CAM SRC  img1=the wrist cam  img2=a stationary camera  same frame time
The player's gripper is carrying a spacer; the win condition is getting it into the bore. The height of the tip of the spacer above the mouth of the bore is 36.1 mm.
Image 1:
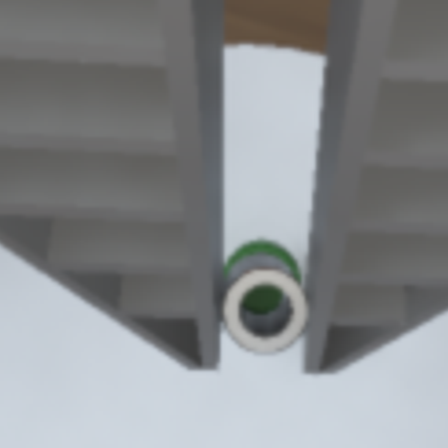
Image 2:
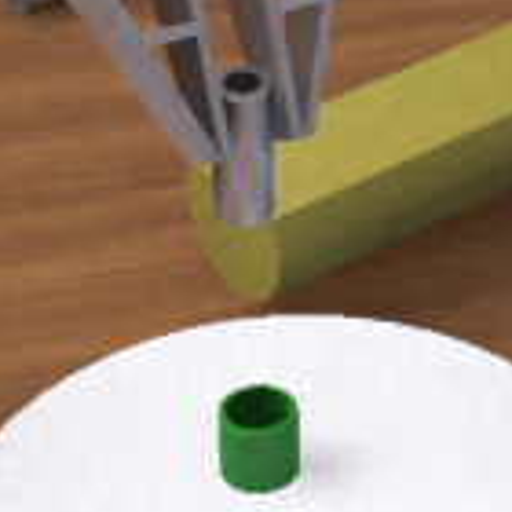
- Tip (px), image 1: (260, 291)
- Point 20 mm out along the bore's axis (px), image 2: (253, 305)
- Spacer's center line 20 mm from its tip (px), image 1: (264, 308)
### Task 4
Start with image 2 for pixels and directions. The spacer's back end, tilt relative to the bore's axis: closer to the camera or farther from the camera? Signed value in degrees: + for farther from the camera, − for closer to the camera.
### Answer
+1
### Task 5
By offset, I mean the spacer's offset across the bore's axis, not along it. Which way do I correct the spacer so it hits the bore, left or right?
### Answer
right
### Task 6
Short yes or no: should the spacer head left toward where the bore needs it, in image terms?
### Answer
No
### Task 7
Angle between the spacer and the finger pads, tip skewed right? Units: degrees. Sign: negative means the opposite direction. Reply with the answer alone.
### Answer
-2
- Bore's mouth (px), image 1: (261, 285)
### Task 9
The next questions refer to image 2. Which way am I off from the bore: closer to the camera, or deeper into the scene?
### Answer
Deeper into the scene.
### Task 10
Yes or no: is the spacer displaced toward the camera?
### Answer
No
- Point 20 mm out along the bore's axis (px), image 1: (260, 299)
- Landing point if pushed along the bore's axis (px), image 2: (250, 398)
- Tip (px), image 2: (243, 209)
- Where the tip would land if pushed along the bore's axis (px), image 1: (262, 267)
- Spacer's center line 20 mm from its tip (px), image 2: (242, 96)
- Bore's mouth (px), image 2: (257, 408)
